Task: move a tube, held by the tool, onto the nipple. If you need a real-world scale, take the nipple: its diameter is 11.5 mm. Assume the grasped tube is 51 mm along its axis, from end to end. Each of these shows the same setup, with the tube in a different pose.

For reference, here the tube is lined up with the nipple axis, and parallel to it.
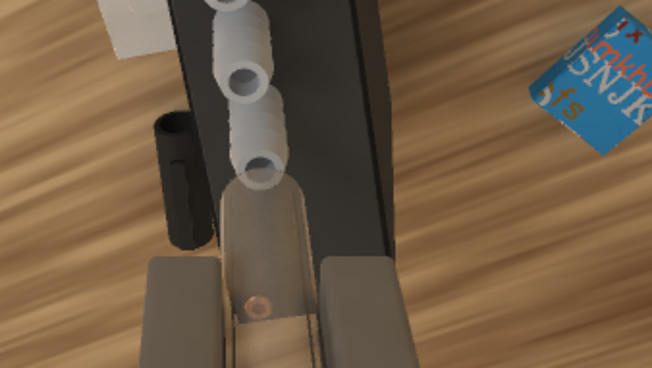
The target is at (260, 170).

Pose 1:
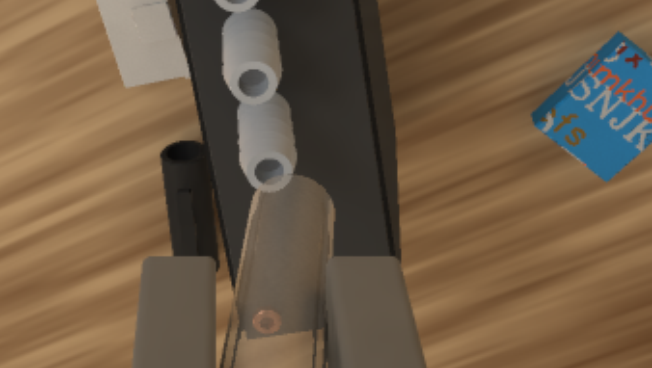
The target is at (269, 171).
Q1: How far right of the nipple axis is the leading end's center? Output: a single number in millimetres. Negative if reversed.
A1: 4

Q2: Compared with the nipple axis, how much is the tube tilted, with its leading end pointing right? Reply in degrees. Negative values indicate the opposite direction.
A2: 8

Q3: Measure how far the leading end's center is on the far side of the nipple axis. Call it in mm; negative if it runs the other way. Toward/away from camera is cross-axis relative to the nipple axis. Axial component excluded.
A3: 0

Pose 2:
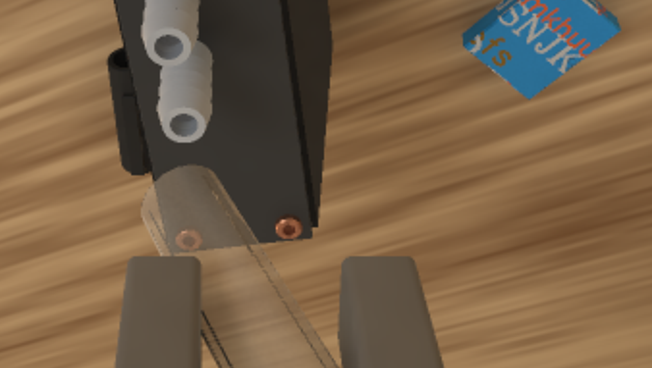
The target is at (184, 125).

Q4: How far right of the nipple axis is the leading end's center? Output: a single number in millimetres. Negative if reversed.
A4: 0

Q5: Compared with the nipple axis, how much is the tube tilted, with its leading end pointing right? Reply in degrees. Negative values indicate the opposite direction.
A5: -23

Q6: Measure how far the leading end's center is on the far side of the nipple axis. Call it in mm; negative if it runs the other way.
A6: -6

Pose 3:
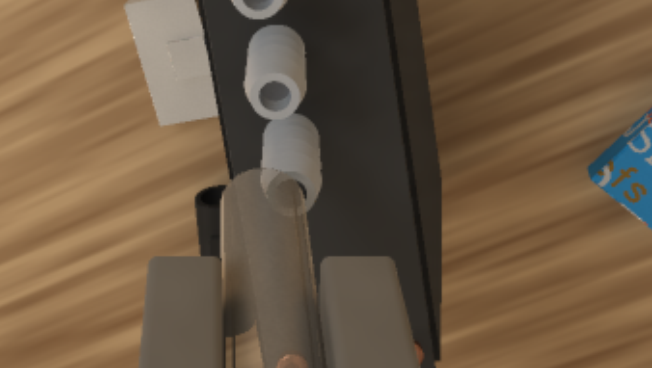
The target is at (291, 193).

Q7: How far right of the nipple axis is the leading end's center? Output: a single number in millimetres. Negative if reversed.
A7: -5

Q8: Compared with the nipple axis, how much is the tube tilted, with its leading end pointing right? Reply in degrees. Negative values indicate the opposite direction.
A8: -4

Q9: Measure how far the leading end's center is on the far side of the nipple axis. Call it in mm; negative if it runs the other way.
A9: 0

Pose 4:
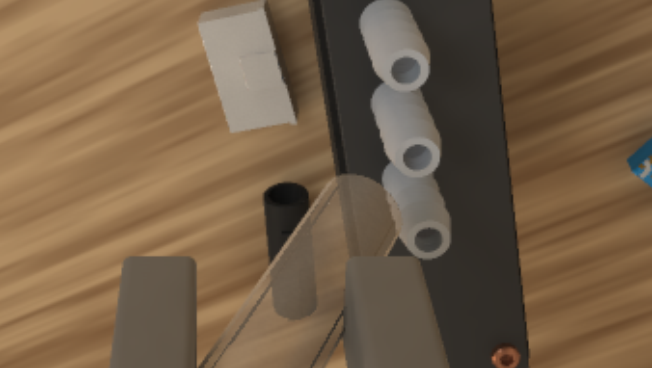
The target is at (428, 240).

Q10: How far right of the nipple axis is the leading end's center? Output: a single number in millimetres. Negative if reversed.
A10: -11

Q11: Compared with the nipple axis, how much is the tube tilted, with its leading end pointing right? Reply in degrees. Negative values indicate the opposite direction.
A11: 28

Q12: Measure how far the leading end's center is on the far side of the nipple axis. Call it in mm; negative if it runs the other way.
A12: -25

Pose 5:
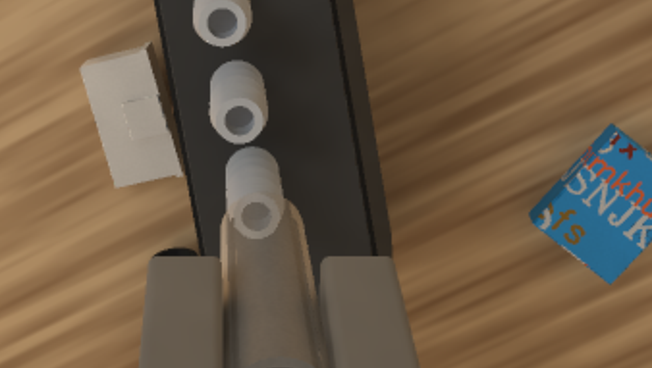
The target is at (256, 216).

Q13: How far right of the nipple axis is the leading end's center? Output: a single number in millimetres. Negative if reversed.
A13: 1

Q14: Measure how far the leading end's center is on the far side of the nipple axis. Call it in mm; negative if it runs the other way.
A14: -2

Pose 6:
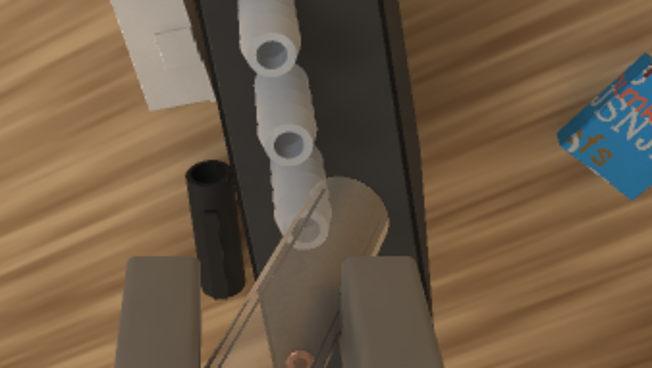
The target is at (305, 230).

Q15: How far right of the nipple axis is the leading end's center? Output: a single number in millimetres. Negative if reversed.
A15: 8

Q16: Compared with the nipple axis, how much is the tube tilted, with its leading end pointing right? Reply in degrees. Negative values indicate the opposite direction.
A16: 23

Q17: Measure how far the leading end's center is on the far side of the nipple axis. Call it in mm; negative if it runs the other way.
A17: -11
